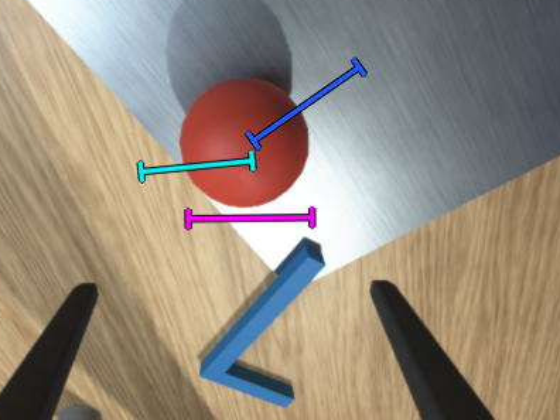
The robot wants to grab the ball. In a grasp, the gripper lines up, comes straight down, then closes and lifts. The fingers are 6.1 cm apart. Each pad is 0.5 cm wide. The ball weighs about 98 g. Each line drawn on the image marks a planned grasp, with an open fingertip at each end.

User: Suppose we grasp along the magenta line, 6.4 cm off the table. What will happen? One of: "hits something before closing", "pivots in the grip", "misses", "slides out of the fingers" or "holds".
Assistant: misses
